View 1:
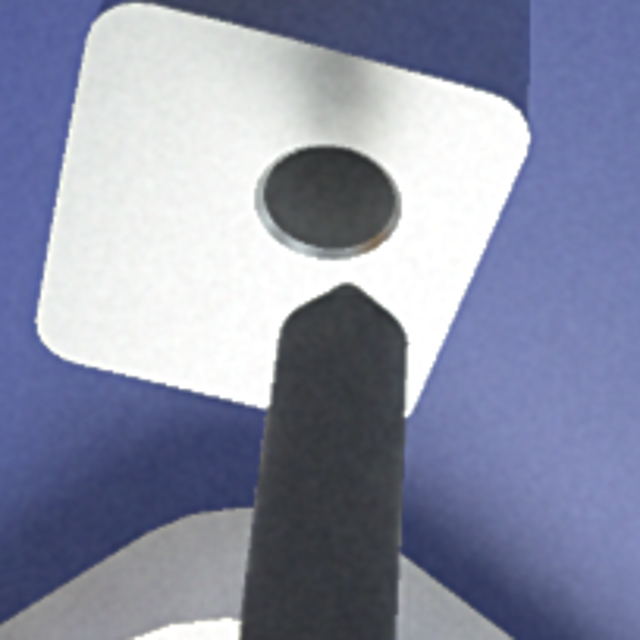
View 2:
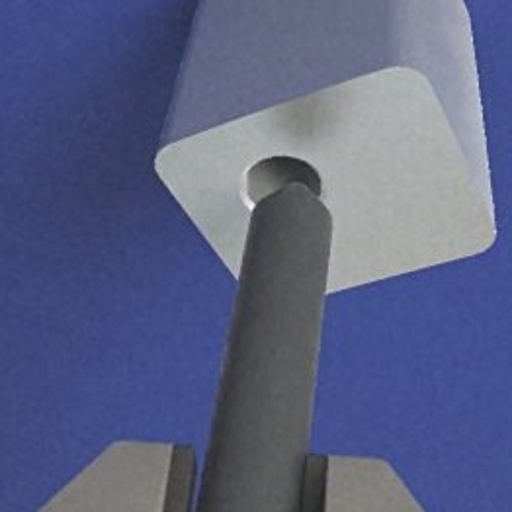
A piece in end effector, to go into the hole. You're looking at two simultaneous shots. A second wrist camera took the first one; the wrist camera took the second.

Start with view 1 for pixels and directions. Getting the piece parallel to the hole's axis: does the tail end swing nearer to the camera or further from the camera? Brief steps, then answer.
If it were straight, the piece would be seen about 42° from end-on
It's seen about 40° from end-on
Its tail end leans 42 - 40 = 2° nearer to the camera, so its leading end points further from the camera
Answer: Further

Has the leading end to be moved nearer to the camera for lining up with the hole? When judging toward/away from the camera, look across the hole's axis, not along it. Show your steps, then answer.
View 1: leading end at x=348, y=293, hole at x=328, y=204
View 2: leading end at x=296, y=189, hole at x=282, y=189
Let g be the gap along the axis, d the offset away from view 1's camera, and s the offset to the right in view 1
s ≈ 2.4 mm
In view 1 it looks 6.2 mm out along the axis: 0.62 g + 0.78 d - 0.01 s = 6.2
In view 2 it looks -0.2 mm out along the axis: 0.67 g - 0.47 d - 0.58 s = -0.2
Solving: g = 4.7 mm, d = 4.2 mm
Answer: Yes
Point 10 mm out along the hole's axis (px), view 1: x=313, y=293
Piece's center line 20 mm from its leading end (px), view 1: x=329, y=494
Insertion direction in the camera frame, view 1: [0.05, -0.81, 0.58]
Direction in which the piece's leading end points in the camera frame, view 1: [0.02, -0.80, 0.60]
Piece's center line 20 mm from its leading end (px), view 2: x=277, y=317
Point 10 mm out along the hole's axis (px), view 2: x=276, y=245
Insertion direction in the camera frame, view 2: [0.05, -0.81, 0.58]
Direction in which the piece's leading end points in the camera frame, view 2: [0.09, -0.81, 0.59]
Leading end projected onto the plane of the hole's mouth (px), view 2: x=299, y=163
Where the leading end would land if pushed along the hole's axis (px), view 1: x=354, y=251

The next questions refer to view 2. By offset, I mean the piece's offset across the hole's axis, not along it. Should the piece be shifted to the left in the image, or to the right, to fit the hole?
It should be shifted to the left.

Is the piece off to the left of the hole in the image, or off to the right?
It's off to the right.
